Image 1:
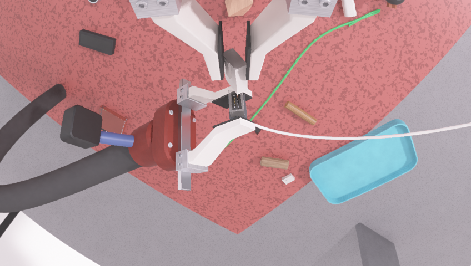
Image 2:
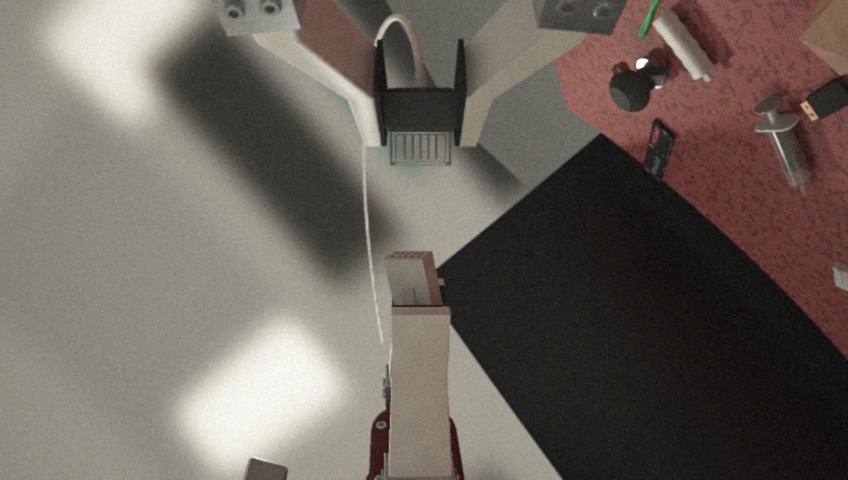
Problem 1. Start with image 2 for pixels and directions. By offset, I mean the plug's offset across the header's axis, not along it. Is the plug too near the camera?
No
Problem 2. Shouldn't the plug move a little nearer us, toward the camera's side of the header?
Yes
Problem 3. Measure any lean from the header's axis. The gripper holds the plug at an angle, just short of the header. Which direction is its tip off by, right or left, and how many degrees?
Left, 11 degrees
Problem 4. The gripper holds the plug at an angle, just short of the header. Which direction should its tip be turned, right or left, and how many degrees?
Right, 11 degrees
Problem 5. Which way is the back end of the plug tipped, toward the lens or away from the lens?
Away from the lens
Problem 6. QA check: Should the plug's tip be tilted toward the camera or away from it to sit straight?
The tip should be tilted 3° away from the camera.
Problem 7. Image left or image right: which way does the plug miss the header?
Image left
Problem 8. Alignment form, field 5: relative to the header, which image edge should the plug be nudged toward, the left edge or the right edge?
Right edge
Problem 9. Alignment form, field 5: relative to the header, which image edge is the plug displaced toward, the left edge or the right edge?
Left edge
